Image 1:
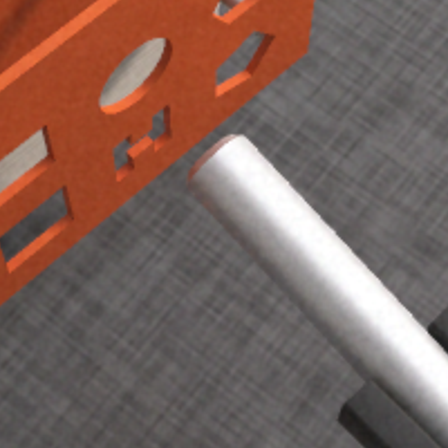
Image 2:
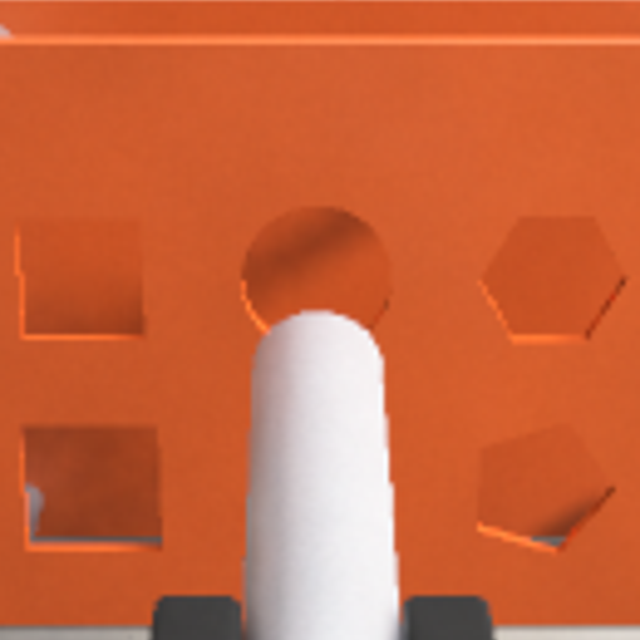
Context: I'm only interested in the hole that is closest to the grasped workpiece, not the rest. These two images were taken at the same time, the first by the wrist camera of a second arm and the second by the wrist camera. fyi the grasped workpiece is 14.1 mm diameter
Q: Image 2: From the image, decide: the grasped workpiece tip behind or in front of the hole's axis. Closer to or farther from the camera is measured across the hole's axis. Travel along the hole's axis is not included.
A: behind

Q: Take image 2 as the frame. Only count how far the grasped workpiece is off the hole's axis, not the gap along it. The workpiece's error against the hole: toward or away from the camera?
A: Away

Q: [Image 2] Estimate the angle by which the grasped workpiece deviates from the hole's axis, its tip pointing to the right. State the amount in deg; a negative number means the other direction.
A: 0

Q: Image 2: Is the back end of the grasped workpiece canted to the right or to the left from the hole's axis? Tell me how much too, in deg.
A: 0 degrees

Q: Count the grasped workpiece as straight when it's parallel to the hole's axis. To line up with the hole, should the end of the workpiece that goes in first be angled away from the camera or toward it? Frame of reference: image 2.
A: away

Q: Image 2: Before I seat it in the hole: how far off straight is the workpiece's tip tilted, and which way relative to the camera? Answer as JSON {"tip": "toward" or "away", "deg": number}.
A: {"tip": "toward", "deg": 10}

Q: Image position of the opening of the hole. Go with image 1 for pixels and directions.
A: [136, 76]

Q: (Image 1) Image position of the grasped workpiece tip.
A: [209, 155]

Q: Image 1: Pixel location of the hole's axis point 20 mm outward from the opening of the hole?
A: [210, 146]

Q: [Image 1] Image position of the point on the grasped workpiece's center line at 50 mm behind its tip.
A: [398, 359]

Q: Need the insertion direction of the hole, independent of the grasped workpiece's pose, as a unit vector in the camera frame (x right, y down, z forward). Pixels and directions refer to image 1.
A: [-0.68, -0.67, 0.29]

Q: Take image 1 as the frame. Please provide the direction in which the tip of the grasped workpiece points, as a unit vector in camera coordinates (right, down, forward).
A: [-0.67, -0.73, 0.13]

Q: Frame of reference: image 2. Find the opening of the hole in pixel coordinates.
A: [317, 280]

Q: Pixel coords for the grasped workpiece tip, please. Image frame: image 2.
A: [316, 362]

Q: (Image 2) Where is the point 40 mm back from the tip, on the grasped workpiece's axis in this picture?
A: [320, 577]

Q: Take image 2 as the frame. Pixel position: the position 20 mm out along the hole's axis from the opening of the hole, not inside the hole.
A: [318, 334]

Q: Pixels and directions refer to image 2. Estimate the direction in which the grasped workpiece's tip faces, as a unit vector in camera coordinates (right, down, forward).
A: [0.00, -0.59, 0.80]

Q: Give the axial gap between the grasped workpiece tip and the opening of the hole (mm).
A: 20 mm

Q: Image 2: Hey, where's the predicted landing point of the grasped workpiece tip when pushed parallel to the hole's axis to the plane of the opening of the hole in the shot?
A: [315, 305]

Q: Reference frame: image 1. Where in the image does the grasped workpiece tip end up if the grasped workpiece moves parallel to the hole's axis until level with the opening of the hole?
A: [136, 85]
